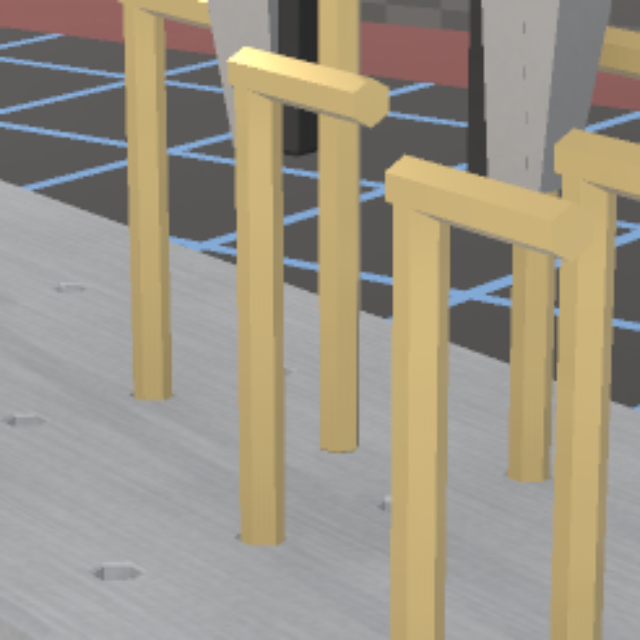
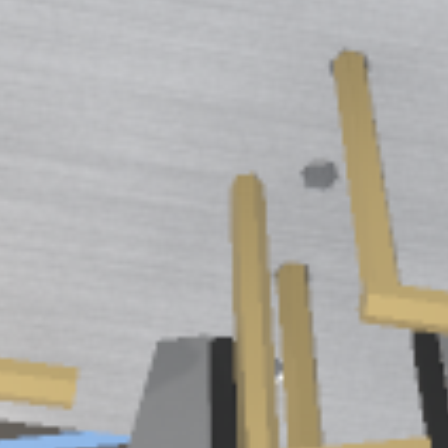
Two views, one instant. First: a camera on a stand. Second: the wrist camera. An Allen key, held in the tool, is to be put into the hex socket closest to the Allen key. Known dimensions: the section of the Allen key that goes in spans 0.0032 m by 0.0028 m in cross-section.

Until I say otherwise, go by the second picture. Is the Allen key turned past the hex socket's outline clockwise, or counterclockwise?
counterclockwise
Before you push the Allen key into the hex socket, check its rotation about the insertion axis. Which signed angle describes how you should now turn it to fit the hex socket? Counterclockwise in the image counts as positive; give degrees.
-17°
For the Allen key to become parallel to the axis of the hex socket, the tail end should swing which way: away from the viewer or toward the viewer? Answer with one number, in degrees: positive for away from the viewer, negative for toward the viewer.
0
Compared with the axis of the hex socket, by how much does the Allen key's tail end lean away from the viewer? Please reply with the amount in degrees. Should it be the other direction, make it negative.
0
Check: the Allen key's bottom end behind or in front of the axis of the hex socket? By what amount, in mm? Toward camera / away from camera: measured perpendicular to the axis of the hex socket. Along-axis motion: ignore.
in front, 1 mm
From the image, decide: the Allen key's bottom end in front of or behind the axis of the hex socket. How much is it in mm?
in front, 1 mm
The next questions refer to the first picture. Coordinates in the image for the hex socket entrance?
[399, 504]
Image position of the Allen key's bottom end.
[339, 448]
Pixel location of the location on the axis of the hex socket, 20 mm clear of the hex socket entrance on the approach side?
[401, 239]
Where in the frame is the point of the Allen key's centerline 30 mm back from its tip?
[339, 49]
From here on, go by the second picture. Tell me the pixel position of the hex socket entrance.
[320, 176]
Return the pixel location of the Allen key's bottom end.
[247, 185]
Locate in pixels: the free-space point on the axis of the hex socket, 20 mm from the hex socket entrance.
[335, 314]
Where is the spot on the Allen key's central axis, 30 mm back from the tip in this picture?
[256, 409]
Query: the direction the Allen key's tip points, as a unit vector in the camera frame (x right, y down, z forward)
[-0.07, -0.53, 0.84]
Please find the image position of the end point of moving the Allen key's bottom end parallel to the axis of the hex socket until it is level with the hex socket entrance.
[246, 169]
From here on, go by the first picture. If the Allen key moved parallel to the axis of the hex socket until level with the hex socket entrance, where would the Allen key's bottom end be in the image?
[339, 480]
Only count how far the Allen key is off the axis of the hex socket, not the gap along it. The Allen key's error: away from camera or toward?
Away from the camera.
